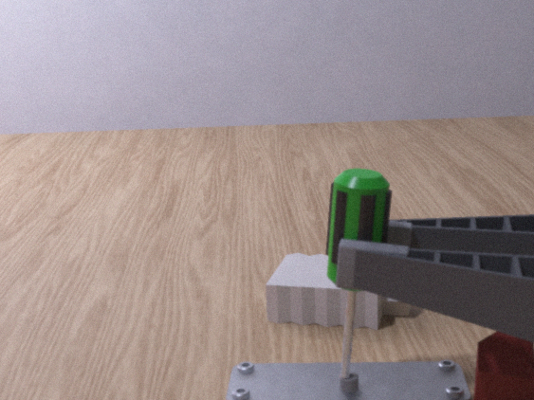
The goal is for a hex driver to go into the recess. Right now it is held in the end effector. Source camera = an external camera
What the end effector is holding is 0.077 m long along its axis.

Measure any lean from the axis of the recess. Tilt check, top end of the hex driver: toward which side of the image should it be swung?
Left
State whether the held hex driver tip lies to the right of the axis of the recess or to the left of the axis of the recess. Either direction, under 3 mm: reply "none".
none
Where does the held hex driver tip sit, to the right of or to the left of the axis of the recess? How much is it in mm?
left, 1.6 mm
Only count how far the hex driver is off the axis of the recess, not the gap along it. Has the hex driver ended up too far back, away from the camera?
No
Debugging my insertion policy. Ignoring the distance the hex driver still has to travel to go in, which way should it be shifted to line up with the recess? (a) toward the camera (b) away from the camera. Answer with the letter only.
b
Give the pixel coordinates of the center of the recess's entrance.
(349, 375)
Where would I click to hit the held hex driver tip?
(344, 376)
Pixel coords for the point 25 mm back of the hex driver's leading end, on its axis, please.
(350, 314)
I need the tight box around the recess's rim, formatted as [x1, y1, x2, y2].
[343, 373, 354, 377]
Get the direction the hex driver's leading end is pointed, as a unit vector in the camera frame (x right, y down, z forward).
[-0.06, 0.95, 0.30]
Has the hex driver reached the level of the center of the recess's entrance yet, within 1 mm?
yes
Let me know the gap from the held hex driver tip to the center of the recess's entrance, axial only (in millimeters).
0.3 mm
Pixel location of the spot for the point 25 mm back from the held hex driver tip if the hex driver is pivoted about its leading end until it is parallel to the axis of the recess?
(344, 313)
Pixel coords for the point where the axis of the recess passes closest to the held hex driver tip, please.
(349, 374)
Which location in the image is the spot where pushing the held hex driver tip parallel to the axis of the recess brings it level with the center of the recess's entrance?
(344, 377)
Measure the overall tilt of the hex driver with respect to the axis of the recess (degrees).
5.0°
